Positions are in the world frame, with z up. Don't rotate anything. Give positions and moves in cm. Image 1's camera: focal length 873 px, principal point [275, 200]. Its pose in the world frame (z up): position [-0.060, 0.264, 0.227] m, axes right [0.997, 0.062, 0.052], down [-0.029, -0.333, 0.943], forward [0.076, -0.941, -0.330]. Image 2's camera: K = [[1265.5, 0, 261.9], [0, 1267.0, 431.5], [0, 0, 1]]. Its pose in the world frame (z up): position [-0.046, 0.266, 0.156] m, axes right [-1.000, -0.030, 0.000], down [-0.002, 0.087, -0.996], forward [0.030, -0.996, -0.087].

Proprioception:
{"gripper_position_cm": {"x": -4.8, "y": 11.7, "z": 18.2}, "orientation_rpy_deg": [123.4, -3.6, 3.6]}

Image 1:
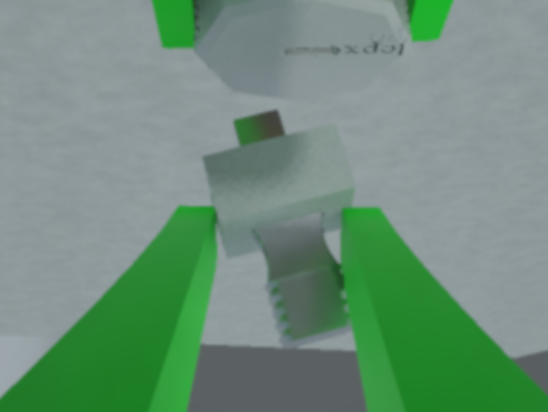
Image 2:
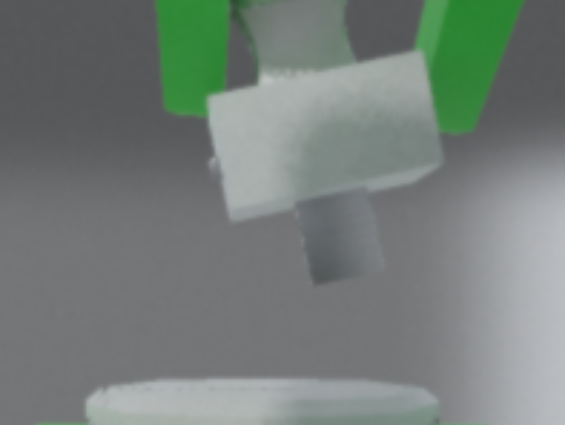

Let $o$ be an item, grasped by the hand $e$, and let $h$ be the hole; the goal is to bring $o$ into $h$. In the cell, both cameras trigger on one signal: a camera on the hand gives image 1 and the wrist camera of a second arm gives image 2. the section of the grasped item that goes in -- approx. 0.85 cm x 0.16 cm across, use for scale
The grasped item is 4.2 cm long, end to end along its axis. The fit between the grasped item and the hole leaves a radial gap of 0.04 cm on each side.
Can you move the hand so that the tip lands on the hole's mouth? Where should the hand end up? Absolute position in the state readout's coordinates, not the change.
{"x": -3.8, "y": 11.7, "z": 16.9}
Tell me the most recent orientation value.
[123.4, -3.6, 3.6]
